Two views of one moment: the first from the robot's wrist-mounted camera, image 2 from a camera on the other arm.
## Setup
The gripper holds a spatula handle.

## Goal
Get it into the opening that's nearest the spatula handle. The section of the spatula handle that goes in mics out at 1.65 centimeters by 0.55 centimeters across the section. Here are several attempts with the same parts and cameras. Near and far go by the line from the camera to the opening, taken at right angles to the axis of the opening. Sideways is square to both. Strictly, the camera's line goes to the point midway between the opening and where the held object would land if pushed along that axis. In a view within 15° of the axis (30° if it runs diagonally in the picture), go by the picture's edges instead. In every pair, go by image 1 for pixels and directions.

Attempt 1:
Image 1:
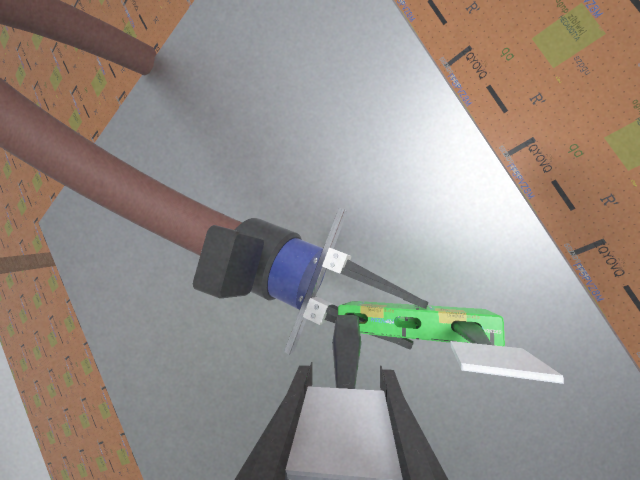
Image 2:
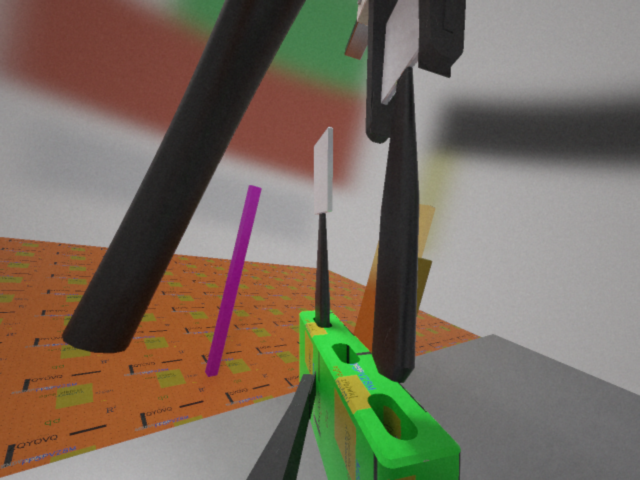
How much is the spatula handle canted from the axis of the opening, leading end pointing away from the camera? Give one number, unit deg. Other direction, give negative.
+7
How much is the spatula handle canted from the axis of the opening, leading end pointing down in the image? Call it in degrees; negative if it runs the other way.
-16
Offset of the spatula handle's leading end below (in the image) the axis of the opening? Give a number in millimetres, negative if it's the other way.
-3.5
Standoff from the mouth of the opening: 12.2 mm

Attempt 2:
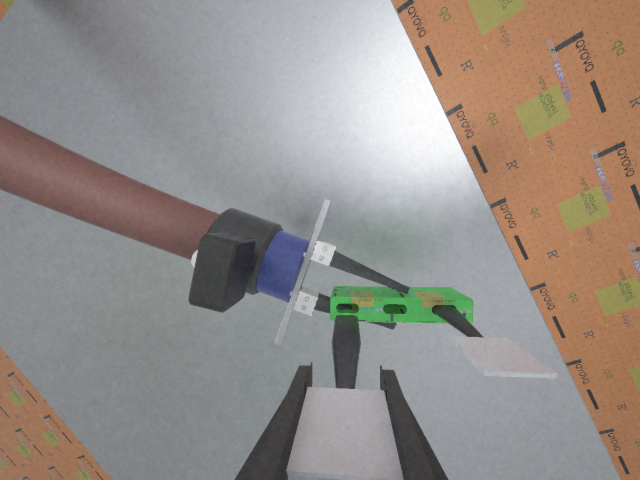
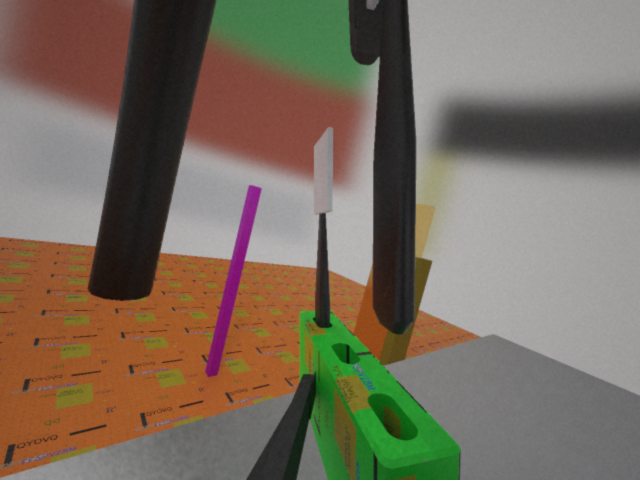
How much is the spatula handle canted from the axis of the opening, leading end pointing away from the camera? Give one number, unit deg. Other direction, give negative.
0
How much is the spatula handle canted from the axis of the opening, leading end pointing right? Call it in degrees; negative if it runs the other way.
0
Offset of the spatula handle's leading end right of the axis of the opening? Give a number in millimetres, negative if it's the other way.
-0.5
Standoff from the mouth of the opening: 23.9 mm

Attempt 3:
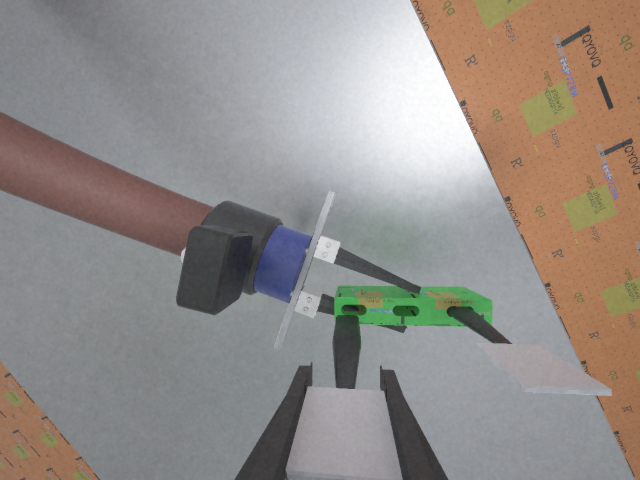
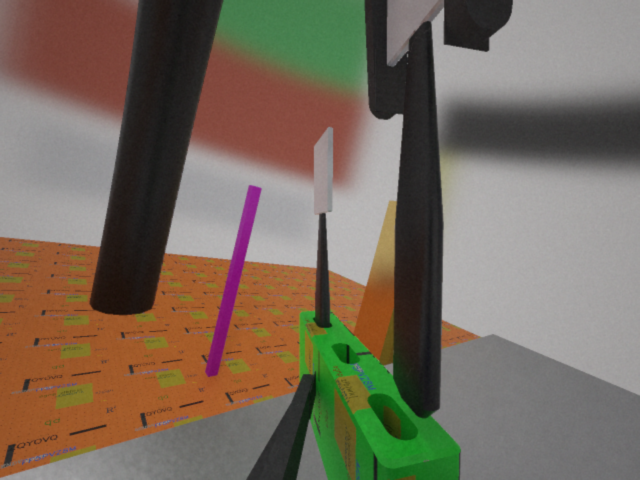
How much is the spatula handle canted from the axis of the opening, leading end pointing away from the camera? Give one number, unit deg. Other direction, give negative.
0
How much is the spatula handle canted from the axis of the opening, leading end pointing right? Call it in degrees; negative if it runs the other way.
0
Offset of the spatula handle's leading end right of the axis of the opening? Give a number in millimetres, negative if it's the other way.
-4.7
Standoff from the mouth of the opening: 4.7 mm
